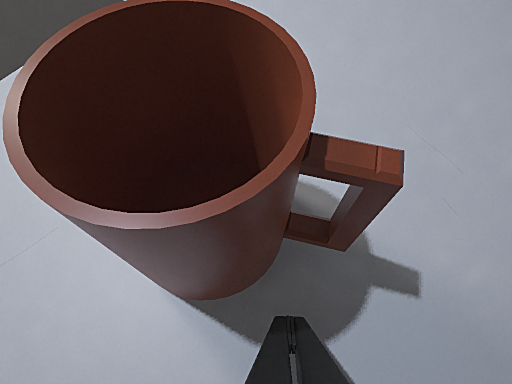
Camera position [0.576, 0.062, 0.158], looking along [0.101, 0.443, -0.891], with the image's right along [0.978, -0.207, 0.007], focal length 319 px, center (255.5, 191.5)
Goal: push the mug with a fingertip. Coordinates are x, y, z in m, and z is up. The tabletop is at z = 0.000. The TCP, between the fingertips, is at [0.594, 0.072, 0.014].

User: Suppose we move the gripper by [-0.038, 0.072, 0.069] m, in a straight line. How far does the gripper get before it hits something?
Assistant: About 0.025 m
